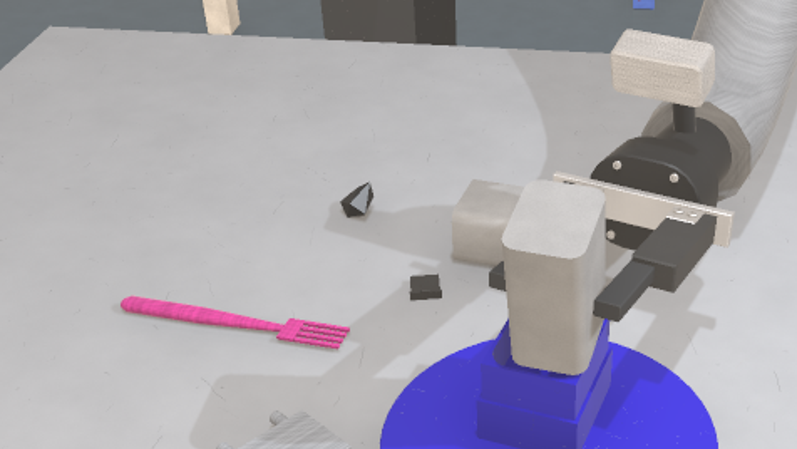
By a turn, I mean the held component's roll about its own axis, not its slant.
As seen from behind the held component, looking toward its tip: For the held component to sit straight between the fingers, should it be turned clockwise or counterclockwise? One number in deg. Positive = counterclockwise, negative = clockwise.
-9

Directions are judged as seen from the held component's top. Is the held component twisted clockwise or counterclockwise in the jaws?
Counterclockwise

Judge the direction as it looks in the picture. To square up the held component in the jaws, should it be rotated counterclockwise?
No
